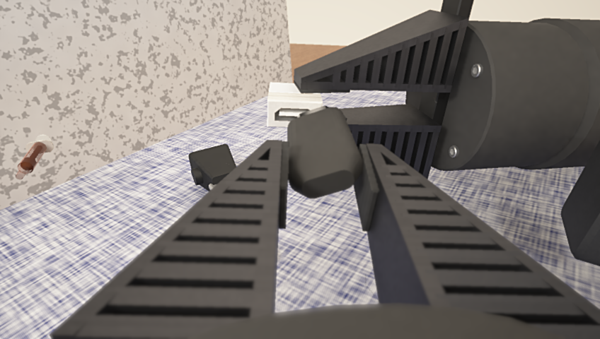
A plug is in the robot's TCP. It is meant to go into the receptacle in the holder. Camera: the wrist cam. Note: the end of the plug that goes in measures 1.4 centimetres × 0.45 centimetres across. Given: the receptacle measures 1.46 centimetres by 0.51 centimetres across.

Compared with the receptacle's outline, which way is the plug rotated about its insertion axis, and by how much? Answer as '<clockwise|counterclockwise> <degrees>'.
counterclockwise 21

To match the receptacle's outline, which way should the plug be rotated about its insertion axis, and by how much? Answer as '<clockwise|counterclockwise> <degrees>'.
clockwise 21

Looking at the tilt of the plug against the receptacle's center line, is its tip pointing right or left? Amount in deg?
left, 1°
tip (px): (313, 114)
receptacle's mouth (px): (294, 115)
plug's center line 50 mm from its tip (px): (327, 184)
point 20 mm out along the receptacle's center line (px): (295, 137)
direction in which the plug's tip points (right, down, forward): [-0.04, -0.47, 0.88]
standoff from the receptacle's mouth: 0 mm
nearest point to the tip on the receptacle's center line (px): (294, 115)
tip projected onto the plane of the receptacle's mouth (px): (313, 114)
